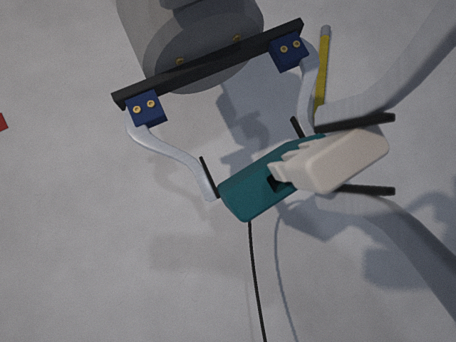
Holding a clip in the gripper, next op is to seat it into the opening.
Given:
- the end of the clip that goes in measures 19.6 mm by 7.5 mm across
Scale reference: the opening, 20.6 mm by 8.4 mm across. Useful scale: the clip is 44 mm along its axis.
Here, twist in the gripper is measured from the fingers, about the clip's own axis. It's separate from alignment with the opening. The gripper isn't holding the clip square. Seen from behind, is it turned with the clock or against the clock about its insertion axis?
It's turned against the clock.

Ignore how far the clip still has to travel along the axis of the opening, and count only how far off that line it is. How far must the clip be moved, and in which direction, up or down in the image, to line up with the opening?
5.1 mm down

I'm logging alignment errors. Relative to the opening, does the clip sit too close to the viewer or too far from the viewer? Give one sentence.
It sits too close to the viewer.

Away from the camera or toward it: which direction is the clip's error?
Toward the camera.
